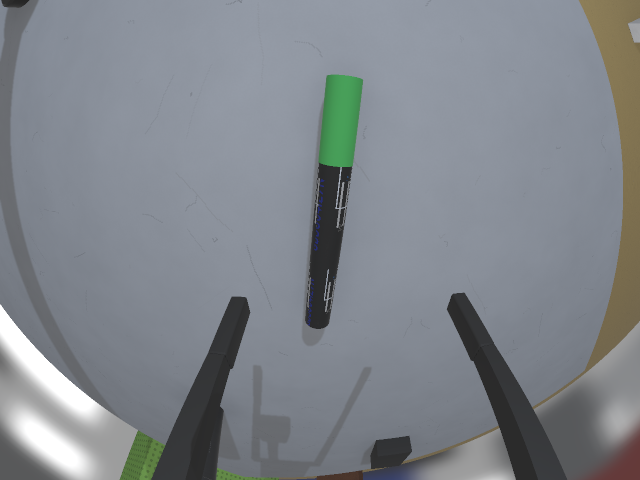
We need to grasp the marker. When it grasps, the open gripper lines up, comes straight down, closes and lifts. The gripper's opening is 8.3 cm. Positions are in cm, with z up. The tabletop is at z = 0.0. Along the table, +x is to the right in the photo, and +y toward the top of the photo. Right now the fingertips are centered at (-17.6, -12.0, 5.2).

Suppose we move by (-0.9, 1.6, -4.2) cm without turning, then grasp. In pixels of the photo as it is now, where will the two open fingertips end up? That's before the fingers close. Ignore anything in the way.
(248, 224) and (409, 223)

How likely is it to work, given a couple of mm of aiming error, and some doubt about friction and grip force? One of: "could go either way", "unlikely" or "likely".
could go either way

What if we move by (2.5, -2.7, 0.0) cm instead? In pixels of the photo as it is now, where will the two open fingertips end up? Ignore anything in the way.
(311, 348) and (474, 337)

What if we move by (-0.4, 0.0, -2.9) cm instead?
(256, 264) and (421, 263)
